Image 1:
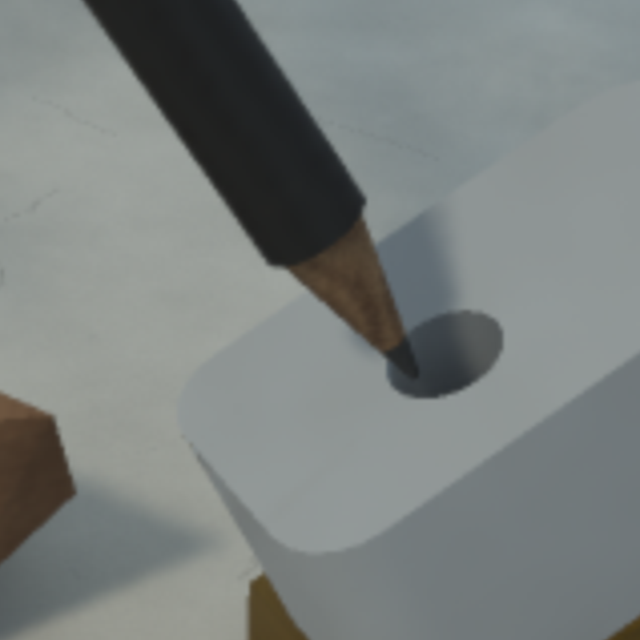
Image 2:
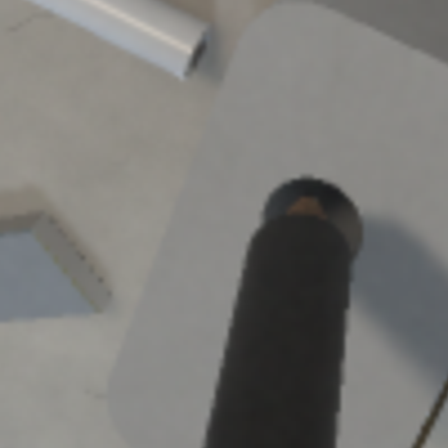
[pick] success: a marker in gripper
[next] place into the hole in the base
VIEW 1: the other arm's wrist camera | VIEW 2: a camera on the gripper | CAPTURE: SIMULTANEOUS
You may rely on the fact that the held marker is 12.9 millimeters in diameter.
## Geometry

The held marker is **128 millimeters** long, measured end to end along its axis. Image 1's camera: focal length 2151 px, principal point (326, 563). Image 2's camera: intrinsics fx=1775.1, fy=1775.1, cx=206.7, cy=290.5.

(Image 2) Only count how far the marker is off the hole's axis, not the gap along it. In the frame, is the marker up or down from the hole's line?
It's up from the line in the frame.
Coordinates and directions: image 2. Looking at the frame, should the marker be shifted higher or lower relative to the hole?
Lower
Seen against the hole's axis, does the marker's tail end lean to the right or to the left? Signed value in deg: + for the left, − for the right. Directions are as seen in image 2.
-14
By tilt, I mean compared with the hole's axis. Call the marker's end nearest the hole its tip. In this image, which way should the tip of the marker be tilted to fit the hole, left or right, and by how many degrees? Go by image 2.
Right, 14 degrees
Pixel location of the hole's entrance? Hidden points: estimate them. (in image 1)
(444, 354)
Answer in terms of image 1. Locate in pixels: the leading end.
(415, 376)
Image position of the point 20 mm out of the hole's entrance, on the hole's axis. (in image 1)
(385, 223)
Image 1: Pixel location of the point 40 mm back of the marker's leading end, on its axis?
(224, 95)
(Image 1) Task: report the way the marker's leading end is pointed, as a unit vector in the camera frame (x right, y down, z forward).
[0.52, 0.69, 0.50]
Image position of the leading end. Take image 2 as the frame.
(309, 195)
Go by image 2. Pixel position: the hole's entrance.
(311, 227)
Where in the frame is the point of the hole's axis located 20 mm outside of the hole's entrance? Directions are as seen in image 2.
(265, 285)
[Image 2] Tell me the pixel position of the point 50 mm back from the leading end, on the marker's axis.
(282, 366)
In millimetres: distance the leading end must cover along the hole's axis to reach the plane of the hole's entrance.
1.4 mm
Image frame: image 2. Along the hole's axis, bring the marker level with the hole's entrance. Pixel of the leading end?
(312, 192)
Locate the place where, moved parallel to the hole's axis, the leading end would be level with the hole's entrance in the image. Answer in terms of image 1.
(419, 384)
